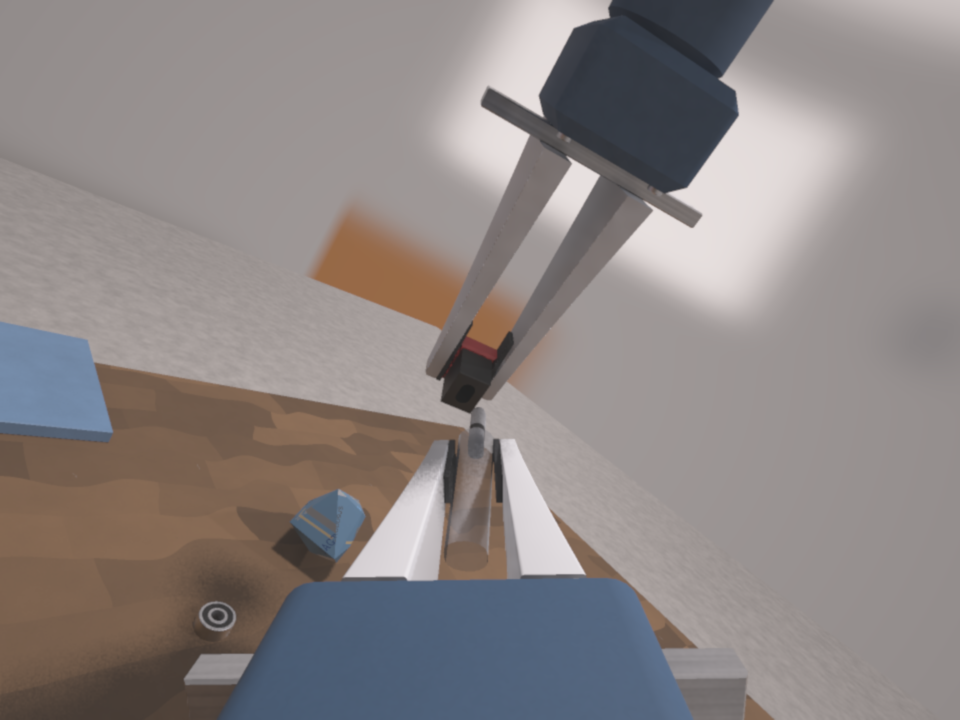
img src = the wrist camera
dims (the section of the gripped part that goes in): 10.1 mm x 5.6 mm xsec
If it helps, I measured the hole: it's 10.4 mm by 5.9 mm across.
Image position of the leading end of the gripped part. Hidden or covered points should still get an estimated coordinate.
x=478, y=414

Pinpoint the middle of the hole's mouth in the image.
x=465, y=394

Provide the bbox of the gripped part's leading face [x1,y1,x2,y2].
[473, 407, 484, 421]

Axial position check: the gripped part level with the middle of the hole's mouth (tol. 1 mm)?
no

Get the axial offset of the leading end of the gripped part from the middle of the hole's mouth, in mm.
10.1

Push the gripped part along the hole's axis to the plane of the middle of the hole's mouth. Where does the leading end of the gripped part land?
x=480, y=397

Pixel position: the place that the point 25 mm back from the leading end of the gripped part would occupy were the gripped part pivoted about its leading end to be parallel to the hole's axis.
x=475, y=464

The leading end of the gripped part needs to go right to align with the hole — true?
no

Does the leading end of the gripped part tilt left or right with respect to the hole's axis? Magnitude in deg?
1° right

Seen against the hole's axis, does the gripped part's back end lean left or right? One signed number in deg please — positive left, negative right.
1

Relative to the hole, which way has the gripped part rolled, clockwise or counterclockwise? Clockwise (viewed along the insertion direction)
counterclockwise

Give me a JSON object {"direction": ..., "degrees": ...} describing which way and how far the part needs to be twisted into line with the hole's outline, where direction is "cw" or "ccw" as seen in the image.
{"direction": "cw", "degrees": 29}

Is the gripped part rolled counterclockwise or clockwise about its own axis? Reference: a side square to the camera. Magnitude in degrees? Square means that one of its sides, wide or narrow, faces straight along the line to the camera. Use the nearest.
5° counterclockwise
